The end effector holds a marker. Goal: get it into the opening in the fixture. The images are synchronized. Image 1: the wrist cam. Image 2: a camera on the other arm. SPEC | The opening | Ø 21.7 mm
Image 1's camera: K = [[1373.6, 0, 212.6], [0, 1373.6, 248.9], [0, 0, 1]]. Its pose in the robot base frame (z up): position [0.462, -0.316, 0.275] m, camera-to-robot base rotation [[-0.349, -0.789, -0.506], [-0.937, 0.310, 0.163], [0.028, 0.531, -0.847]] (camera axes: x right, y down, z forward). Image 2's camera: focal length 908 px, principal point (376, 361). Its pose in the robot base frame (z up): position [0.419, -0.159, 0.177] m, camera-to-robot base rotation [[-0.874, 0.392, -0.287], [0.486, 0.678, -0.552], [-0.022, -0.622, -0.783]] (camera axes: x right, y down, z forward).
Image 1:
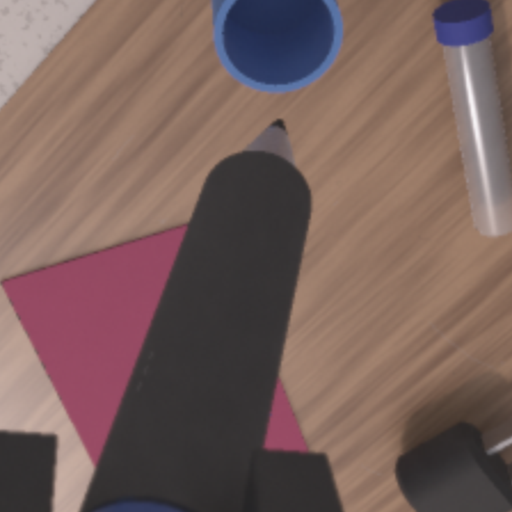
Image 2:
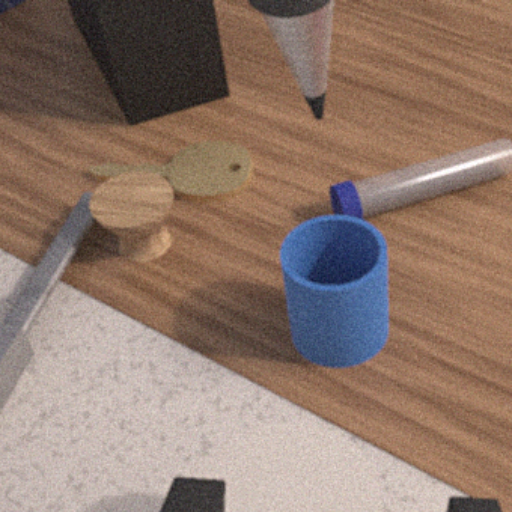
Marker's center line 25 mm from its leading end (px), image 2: (299, 15)

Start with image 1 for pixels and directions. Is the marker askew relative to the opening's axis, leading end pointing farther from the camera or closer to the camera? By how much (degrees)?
Farther, 7°
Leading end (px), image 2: (319, 116)

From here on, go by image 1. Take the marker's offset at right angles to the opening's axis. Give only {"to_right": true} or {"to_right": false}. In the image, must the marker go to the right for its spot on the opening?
{"to_right": true}

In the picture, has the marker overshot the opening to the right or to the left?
It has overshot to the left.

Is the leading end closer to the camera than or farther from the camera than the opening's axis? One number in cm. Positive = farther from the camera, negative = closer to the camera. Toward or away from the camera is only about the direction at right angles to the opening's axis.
-0.13
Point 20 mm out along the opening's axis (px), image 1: (285, 77)
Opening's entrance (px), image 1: (278, 33)
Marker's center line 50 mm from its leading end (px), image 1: (240, 257)
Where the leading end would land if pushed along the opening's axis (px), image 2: (331, 259)
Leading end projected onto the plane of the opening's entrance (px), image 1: (265, 30)
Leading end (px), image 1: (279, 123)
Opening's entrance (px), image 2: (333, 251)
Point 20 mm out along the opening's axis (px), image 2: (328, 185)
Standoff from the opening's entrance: 3.96 cm

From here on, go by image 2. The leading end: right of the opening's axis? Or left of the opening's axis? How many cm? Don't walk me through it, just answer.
Left, 0.07 cm

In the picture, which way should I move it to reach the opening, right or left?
right

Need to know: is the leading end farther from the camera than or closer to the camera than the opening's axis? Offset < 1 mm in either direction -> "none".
Closer

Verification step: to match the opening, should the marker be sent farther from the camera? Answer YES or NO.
YES
